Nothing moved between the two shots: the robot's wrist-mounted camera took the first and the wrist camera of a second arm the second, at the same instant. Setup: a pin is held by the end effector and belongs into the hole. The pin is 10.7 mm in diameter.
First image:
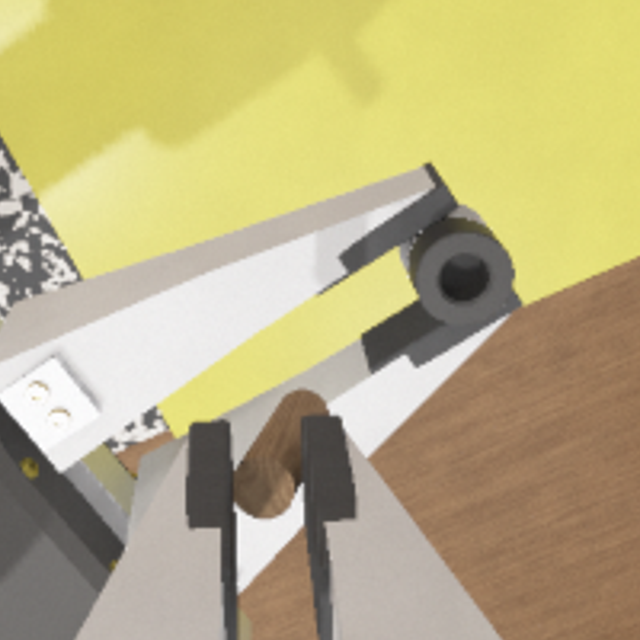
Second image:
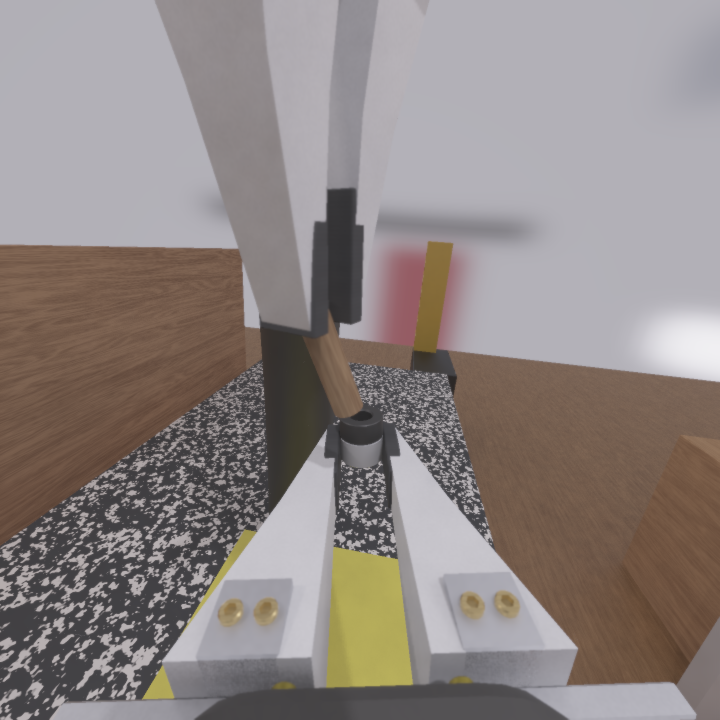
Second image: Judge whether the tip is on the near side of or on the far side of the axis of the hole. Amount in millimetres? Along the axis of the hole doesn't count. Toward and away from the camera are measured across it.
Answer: 41.0 mm to the near side
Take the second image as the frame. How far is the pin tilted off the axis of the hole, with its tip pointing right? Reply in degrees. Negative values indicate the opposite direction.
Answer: 17
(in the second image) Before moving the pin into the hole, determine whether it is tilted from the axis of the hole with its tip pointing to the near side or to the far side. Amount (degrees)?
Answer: 5° to the far side
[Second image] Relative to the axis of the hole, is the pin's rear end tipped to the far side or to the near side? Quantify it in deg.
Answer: 5° to the near side
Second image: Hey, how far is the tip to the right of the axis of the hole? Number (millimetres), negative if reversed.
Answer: -5.1
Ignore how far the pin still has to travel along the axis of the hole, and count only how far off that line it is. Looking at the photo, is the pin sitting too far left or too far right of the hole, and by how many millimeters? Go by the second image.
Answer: Too far left, 5.1 mm
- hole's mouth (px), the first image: (465, 279)
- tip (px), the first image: (303, 415)
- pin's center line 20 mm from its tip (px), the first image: (285, 447)
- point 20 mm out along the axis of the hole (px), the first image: (487, 315)
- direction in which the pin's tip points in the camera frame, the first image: [0.21, -0.12, 0.97]
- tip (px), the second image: (348, 408)
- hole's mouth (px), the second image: (361, 414)
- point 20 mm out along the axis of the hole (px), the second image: (360, 377)
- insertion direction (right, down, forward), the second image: [0.02, 0.94, 0.33]
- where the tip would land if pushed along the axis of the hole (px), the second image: (350, 467)
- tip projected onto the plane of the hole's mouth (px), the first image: (295, 361)
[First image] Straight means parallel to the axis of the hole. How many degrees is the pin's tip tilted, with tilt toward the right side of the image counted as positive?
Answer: 9°
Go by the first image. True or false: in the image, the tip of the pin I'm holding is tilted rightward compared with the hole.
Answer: True
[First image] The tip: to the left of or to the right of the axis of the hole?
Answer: left
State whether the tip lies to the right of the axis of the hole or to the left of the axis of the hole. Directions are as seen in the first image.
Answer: left
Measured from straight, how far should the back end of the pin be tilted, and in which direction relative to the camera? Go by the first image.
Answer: 15°, away from the camera
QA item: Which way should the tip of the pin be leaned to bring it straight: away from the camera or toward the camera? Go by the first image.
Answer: The tip should be leaned 15° toward the camera.
